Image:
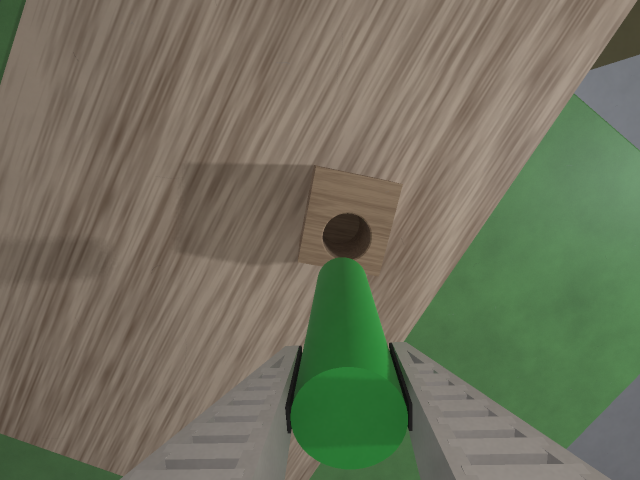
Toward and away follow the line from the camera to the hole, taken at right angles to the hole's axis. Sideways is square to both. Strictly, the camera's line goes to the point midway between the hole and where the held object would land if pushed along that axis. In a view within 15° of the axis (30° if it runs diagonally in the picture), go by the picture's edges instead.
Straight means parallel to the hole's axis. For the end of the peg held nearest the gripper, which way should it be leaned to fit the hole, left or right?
right

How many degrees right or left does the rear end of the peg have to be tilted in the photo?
3.7° right.

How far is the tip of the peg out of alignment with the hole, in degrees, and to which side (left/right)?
3.7 degrees, right

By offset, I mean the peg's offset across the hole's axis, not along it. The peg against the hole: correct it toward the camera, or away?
toward the camera

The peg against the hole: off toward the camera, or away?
away

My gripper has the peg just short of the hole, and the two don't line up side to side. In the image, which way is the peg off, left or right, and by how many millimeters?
Left, 12.8 mm

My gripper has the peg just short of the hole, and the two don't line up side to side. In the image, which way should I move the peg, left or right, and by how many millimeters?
Right, 12.8 mm

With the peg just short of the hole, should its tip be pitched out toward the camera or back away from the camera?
Out toward the camera

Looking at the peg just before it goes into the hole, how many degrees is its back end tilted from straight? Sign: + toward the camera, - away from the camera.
+5.2°
